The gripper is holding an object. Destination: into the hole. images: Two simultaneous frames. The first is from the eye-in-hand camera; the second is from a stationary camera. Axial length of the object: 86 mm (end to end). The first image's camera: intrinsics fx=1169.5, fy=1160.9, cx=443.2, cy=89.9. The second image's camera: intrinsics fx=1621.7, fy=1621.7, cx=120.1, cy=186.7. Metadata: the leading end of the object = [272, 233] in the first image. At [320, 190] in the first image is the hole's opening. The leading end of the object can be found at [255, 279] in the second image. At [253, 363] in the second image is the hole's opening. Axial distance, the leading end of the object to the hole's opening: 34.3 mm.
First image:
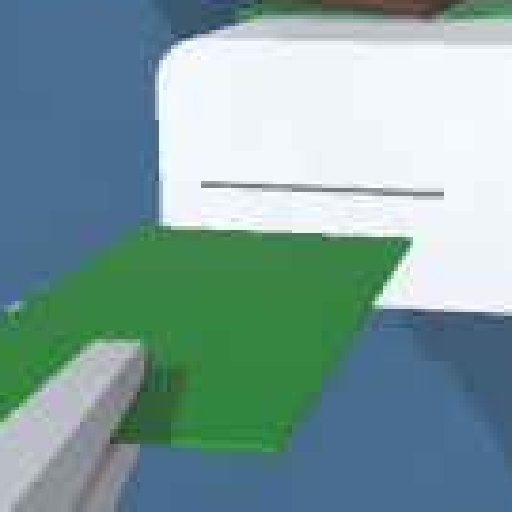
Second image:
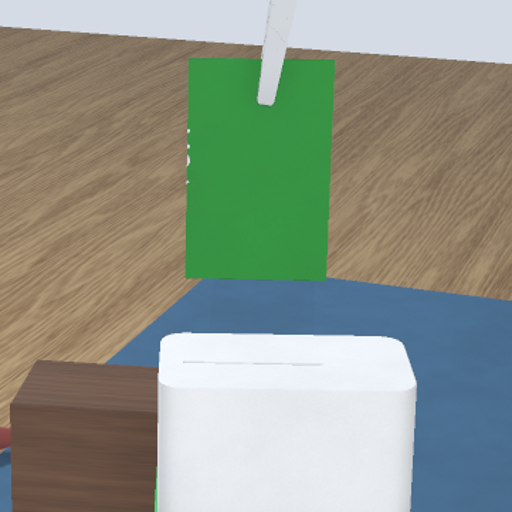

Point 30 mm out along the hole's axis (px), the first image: [279, 227]
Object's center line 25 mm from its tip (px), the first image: [228, 274]
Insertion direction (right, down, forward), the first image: [0.16, -0.16, 0.97]
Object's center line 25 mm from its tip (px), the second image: [257, 217]
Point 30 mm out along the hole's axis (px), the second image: [255, 290]
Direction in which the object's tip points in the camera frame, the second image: [0.00, 0.96, 0.26]
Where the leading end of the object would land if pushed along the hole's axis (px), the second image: [253, 363]
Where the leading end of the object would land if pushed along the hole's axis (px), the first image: [320, 190]
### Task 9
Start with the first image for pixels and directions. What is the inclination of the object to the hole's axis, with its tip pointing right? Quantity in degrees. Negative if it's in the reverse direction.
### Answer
0
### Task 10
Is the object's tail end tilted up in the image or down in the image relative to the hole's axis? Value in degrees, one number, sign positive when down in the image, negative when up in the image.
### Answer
0
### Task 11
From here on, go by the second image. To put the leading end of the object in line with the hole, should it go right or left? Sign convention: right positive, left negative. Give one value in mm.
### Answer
0
